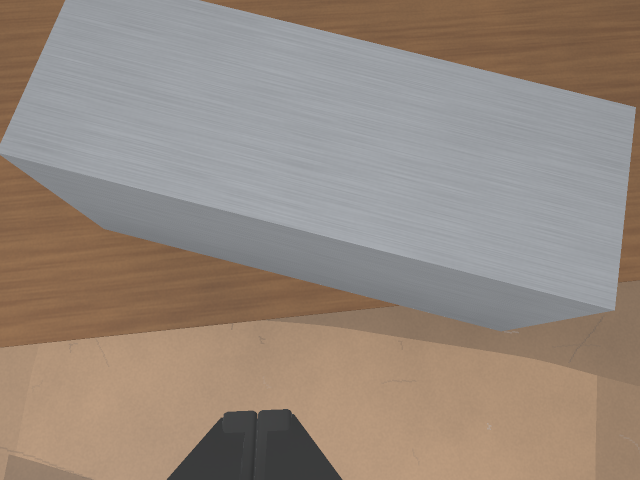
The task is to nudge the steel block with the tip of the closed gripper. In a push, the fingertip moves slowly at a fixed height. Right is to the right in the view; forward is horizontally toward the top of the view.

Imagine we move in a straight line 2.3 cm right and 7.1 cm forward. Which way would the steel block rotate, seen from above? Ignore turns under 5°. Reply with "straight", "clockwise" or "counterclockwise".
counterclockwise
